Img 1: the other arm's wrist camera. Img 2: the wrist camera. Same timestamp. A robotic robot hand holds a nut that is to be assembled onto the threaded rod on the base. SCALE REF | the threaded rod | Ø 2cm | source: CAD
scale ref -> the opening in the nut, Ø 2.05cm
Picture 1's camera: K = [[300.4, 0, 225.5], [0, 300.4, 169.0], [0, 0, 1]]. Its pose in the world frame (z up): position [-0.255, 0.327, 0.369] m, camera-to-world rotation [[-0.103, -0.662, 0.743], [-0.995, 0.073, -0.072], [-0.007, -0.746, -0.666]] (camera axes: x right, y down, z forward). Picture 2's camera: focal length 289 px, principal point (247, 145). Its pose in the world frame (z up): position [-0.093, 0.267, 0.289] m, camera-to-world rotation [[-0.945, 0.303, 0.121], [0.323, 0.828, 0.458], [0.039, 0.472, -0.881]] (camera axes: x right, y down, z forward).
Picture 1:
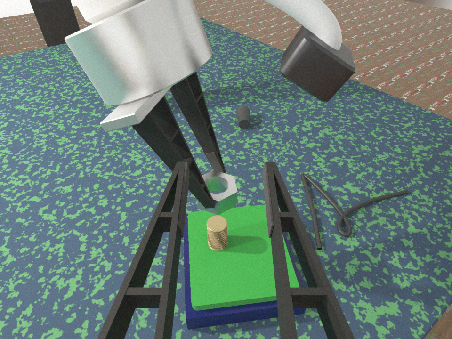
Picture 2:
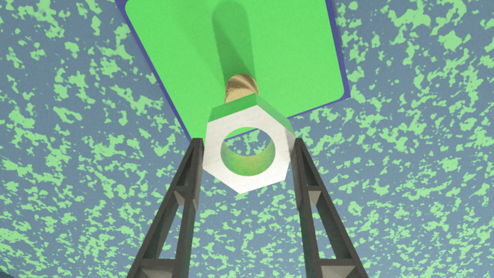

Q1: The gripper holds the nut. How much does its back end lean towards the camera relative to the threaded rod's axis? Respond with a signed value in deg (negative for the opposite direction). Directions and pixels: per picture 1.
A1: -1
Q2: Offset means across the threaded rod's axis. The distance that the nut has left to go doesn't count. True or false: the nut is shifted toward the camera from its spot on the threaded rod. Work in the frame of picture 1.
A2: True
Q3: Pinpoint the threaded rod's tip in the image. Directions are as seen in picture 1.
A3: (216, 223)
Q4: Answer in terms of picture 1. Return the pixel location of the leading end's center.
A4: (215, 199)
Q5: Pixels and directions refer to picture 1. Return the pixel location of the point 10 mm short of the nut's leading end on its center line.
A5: (216, 190)
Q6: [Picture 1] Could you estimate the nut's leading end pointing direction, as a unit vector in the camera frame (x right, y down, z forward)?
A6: [-0.05, 0.75, 0.65]
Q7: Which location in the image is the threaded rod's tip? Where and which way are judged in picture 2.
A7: (242, 106)
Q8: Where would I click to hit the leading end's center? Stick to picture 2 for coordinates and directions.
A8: (247, 134)
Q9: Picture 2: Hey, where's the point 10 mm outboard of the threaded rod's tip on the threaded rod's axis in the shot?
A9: (243, 113)
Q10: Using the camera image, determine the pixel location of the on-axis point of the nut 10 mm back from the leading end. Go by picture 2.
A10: (247, 144)
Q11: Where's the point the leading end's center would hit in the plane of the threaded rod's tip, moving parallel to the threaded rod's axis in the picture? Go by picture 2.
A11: (244, 106)
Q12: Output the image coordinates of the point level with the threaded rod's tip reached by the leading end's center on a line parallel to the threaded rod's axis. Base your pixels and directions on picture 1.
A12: (216, 223)
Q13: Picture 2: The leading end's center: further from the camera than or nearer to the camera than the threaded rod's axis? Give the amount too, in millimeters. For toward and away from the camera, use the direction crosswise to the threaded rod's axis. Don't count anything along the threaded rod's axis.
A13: 0.2 mm nearer
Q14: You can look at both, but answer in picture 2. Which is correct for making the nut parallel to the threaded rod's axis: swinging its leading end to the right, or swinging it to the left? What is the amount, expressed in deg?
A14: 1 degree left
